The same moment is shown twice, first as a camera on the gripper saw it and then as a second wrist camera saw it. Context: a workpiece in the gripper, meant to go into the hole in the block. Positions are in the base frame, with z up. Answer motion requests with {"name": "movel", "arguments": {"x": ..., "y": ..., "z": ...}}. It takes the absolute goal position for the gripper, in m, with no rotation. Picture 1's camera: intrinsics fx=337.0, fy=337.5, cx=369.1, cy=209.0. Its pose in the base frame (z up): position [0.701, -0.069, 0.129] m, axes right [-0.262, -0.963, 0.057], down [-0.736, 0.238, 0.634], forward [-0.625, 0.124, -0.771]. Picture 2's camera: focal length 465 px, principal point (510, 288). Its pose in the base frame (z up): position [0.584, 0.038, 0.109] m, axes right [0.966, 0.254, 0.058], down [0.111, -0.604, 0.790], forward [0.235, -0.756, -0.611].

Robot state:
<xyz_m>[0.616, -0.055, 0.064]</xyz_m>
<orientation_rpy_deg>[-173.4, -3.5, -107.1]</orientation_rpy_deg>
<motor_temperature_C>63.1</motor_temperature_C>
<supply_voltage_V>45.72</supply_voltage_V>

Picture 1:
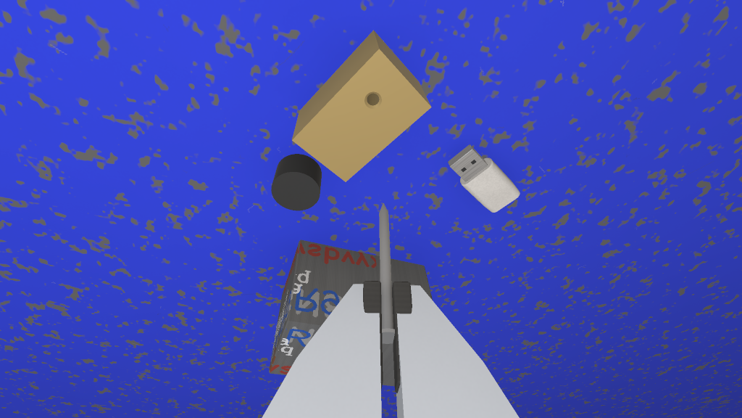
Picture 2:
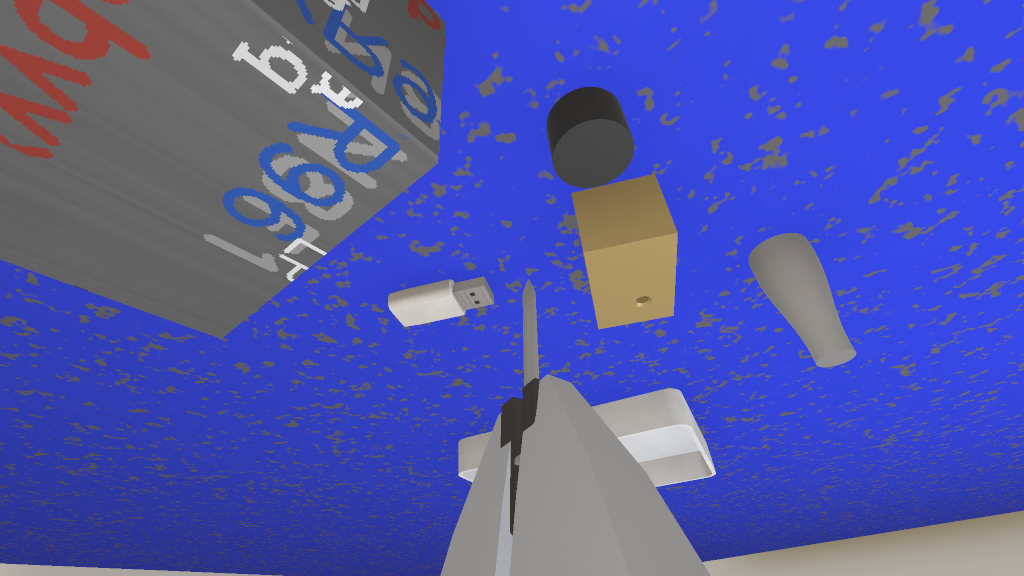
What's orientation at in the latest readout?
[-173.4, -3.5, -107.1]
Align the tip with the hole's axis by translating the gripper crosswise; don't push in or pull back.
{"name": "movel", "arguments": {"x": 0.656, "y": -0.062, "z": 0.064}}
